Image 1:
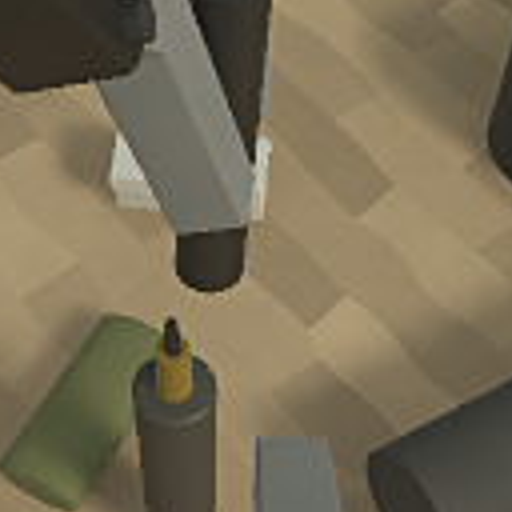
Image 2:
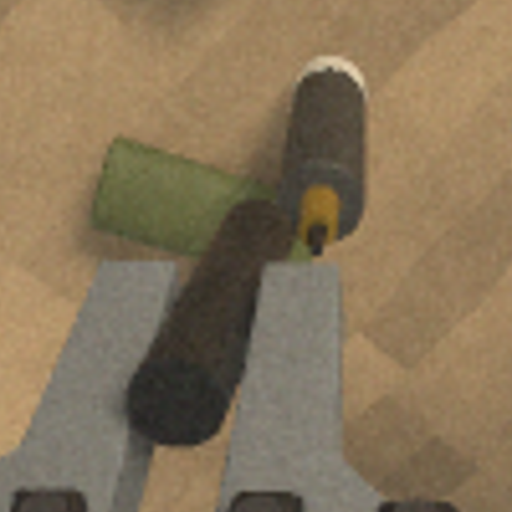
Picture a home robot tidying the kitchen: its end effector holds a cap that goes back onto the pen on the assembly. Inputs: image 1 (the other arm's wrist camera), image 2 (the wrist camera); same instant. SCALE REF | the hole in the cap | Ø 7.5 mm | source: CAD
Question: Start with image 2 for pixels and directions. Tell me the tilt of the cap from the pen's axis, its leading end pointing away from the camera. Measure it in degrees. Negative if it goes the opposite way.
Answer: 1
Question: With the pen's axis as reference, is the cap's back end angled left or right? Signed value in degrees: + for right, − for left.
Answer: -5
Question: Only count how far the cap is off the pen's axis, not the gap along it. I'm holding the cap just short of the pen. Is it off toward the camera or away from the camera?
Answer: It's off toward the camera.
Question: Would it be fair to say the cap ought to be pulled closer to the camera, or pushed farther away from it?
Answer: pushed
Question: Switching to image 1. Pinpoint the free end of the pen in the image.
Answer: (171, 322)
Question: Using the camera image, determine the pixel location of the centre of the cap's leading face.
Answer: (209, 267)
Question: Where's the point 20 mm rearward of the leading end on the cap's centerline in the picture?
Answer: (215, 170)
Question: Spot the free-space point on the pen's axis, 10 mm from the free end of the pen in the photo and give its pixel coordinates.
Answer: (169, 283)
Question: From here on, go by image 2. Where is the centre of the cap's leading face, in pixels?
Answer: (257, 233)
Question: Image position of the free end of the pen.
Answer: (316, 251)
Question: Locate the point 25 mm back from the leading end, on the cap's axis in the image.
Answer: (223, 304)
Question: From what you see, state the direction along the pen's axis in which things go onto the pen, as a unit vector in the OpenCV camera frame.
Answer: [-0.07, -0.43, 0.90]
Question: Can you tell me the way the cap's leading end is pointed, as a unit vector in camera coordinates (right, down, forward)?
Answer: [0.02, -0.40, 0.92]
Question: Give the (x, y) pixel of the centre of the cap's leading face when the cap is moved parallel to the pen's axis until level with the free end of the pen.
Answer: (260, 222)
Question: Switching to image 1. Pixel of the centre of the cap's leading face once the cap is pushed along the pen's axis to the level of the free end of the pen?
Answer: (209, 284)
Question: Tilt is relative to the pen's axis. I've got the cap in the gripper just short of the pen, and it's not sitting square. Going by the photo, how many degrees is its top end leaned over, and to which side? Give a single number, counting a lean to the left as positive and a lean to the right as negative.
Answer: -3°
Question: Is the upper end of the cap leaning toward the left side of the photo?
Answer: No
